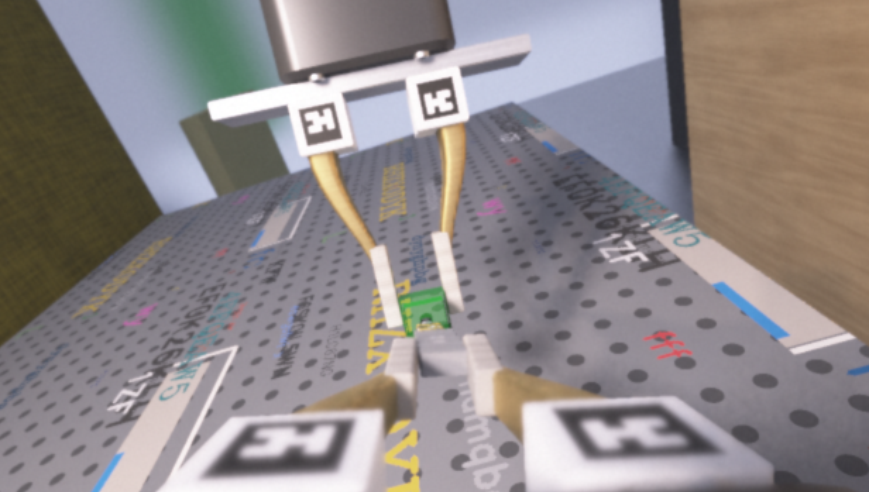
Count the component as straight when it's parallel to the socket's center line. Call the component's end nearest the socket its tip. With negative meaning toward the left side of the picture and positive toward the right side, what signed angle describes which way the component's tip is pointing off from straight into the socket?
-2°

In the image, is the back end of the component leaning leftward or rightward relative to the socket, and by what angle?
Rightward, 2°

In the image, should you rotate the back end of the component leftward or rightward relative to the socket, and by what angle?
Leftward, 2°

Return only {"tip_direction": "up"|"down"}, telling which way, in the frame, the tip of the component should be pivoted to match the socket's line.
{"tip_direction": "up"}

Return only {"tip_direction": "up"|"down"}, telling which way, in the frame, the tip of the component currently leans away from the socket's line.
{"tip_direction": "down"}

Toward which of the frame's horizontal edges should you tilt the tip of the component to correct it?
Toward the top edge
